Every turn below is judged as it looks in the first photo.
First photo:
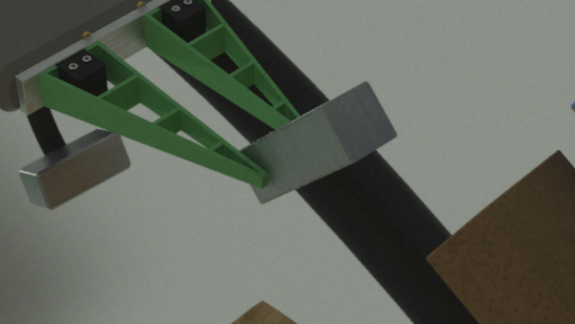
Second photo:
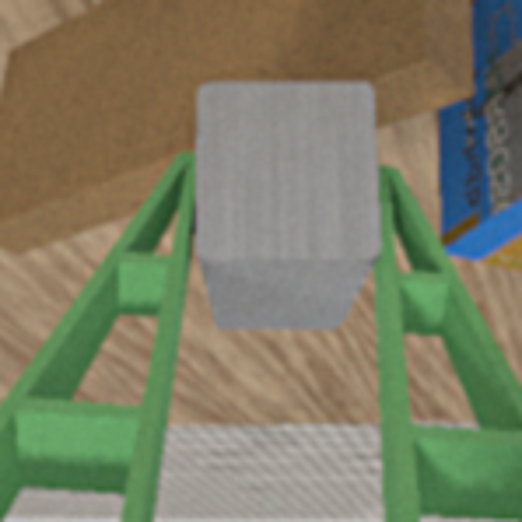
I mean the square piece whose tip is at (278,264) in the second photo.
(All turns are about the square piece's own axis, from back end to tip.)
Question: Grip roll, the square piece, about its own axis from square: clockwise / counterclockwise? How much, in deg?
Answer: Clockwise, 4°
